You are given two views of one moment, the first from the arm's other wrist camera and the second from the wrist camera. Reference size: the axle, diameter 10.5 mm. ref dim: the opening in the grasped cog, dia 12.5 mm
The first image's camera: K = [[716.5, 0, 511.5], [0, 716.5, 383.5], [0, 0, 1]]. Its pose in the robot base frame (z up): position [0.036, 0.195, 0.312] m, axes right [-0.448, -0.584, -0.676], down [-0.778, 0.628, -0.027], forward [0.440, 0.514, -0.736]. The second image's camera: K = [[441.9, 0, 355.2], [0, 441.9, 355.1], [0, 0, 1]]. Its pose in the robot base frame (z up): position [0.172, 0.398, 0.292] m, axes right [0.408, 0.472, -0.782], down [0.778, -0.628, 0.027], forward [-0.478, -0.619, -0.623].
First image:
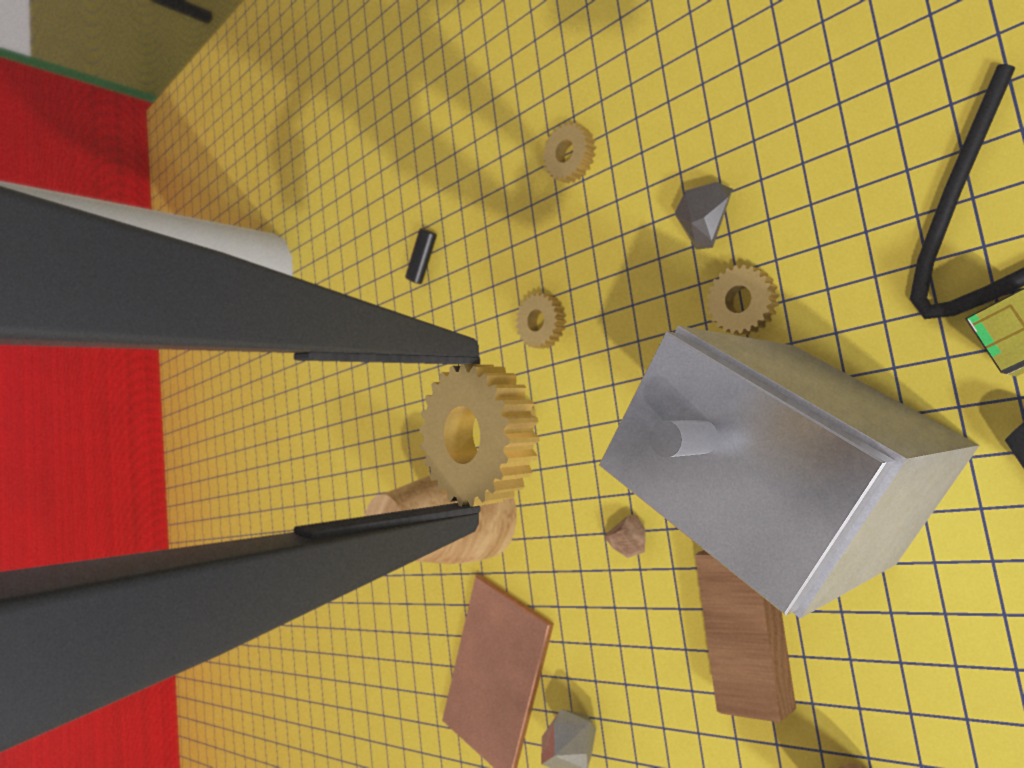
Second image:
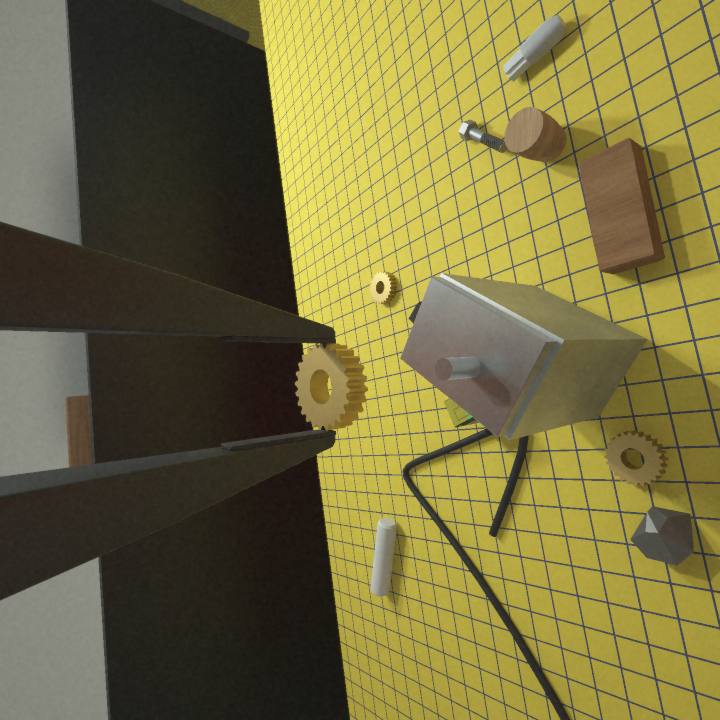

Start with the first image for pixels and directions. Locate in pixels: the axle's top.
[665, 438]
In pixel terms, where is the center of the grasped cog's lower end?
[490, 433]
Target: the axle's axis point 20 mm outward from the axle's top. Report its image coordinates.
[626, 441]
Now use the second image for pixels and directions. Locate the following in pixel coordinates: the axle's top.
[443, 369]
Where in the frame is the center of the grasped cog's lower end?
[338, 385]
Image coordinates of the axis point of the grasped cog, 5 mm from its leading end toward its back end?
[327, 386]
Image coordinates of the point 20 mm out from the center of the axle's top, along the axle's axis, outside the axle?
[413, 371]
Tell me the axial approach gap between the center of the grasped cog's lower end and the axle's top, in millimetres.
65.6
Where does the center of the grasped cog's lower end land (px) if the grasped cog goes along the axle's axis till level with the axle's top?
[453, 375]
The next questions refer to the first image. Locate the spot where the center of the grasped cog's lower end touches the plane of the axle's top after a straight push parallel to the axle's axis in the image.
[647, 427]
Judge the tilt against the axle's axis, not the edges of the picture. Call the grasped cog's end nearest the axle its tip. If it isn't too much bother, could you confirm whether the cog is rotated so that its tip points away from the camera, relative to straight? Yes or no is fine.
No
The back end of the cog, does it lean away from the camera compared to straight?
Yes
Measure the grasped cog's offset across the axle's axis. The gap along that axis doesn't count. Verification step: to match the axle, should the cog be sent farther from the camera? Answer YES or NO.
NO
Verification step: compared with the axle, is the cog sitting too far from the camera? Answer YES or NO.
YES
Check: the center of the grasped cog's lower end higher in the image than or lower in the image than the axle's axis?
higher
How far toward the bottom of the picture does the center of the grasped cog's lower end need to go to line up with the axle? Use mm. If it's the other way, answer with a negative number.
3.4
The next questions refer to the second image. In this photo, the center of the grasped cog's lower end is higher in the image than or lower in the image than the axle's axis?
lower
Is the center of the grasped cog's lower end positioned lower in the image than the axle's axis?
yes
